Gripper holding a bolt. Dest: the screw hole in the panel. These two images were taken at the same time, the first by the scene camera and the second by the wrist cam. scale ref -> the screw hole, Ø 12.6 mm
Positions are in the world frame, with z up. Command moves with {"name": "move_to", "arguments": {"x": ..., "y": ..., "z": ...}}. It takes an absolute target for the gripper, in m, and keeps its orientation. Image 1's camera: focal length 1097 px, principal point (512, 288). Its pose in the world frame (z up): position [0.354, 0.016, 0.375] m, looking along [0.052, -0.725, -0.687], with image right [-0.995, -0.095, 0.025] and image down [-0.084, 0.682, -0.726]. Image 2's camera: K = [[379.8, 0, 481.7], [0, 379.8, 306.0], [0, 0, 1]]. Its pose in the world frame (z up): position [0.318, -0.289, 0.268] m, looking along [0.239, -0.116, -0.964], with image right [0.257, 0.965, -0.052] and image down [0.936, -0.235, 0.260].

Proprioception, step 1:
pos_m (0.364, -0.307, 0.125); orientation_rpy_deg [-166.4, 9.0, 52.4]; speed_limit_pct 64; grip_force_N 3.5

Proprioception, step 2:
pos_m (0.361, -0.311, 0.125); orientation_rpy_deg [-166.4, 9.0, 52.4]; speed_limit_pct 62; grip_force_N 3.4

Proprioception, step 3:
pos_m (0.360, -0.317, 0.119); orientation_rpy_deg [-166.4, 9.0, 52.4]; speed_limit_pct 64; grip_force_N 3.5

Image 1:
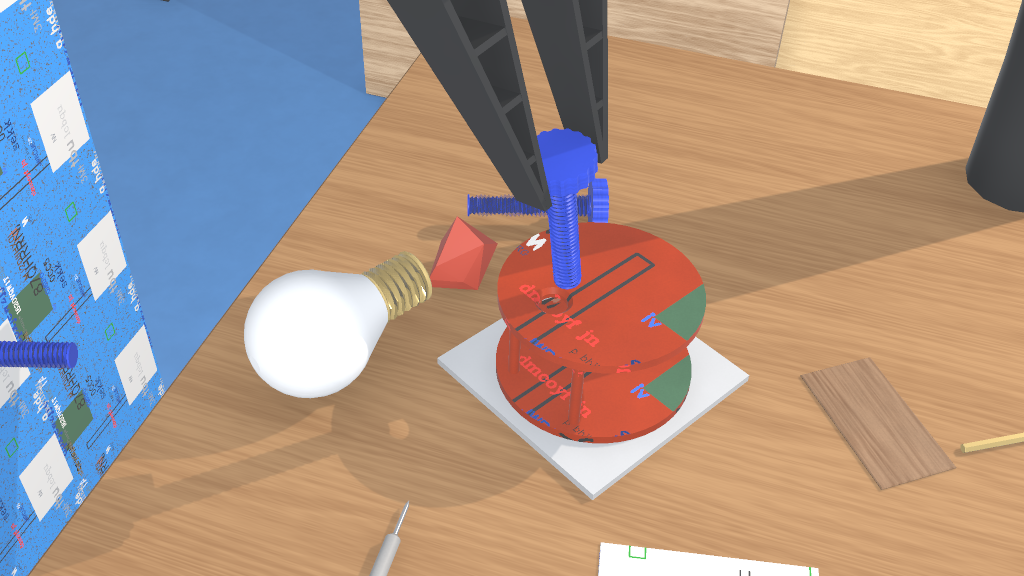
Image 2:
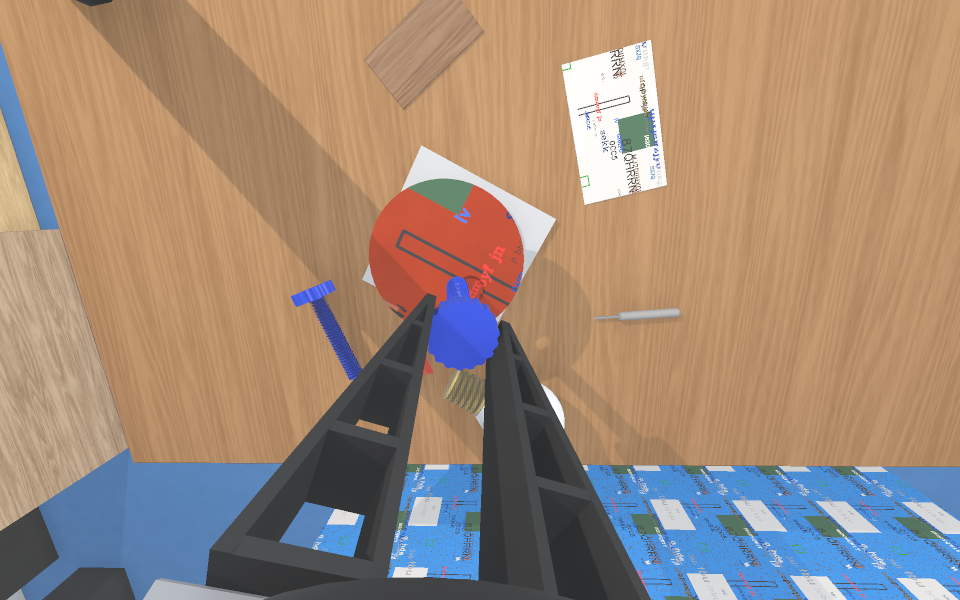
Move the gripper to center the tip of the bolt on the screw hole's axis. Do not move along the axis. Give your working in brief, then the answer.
Now at (0.360, -0.317, 0.119)
Move by (0.005, 0.006, 0.000)
x: 0.360 + 0.005 = 0.365
y: -0.317 + 0.006 = -0.311
z: 0.119 + 0.000 = 0.119
So: {"name": "move_to", "arguments": {"x": 0.365, "y": -0.311, "z": 0.119}}
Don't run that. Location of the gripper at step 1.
(0.364, -0.307, 0.125)
